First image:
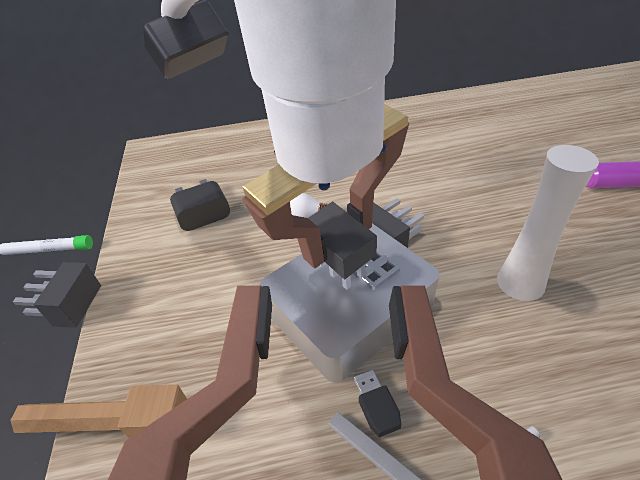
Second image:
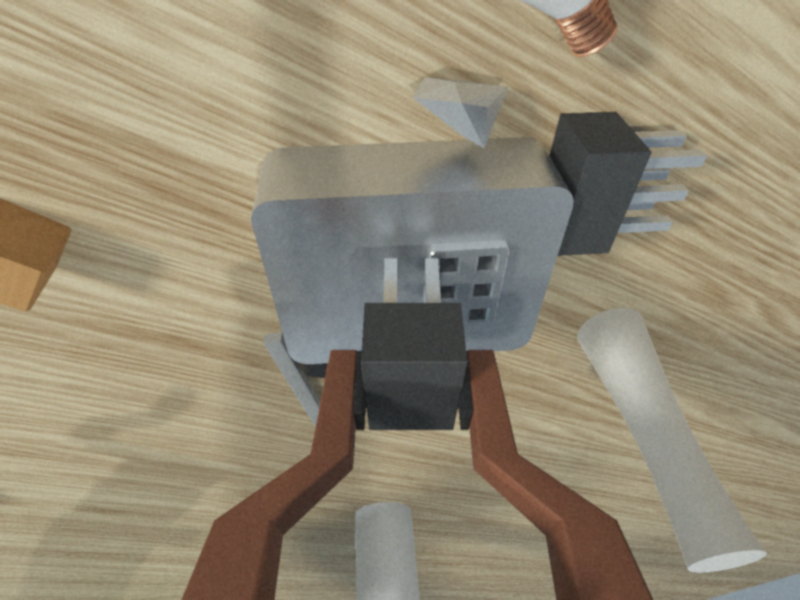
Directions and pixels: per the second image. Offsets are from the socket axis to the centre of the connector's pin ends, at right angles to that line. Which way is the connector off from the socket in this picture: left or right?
left

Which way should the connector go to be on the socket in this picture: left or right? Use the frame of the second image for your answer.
right

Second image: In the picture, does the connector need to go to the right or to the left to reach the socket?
It needs to go to the right.

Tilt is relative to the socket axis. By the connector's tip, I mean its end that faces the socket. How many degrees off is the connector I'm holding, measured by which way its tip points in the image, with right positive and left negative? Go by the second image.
5°

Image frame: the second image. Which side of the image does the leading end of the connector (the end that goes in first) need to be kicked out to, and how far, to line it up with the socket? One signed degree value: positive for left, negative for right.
5°

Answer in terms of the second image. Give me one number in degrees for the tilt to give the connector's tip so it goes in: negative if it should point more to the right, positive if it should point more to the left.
+5°

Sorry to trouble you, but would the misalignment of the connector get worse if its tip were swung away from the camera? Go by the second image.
No

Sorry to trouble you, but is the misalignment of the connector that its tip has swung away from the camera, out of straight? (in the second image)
No

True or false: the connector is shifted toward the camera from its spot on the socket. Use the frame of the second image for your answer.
True

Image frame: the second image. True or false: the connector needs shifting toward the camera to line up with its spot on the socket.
False
